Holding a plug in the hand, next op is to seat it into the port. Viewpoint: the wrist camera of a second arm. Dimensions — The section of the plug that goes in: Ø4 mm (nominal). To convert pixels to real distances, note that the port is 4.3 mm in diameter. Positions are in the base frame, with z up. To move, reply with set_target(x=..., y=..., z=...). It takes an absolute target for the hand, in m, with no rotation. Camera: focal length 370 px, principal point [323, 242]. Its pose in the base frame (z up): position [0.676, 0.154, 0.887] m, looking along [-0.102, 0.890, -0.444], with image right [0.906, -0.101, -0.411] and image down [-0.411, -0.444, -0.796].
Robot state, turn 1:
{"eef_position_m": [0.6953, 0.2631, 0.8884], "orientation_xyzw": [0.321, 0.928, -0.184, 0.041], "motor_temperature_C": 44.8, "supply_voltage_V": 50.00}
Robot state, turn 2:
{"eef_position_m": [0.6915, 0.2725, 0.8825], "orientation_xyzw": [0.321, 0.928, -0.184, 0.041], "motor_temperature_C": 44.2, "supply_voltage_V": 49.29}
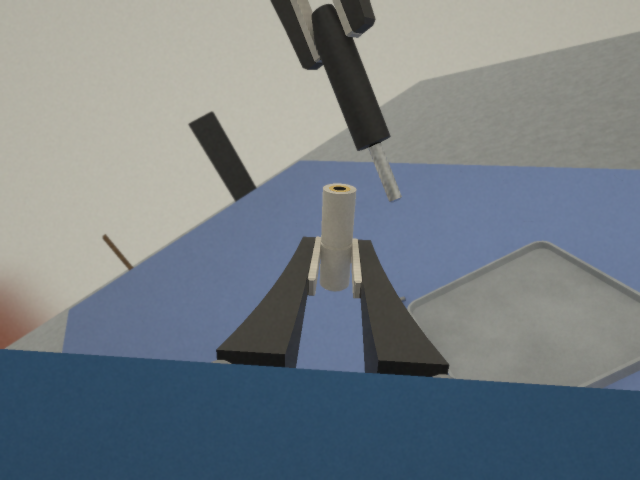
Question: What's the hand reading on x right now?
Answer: 0.6915 m
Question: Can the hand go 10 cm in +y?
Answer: set_target(x=0.6915, y=0.3725, z=0.8825)
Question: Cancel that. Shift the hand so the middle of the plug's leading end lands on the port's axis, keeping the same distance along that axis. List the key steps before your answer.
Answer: Now at [0.6915, 0.2725, 0.8825]
Move by [-0.0133, 0.0143, 0.0066]
x: 0.6915 - 0.0133 = 0.6782
y: 0.2725 + 0.0143 = 0.2868
z: 0.8825 + 0.0066 = 0.8891
=> set_target(x=0.6782, y=0.2868, z=0.8891)
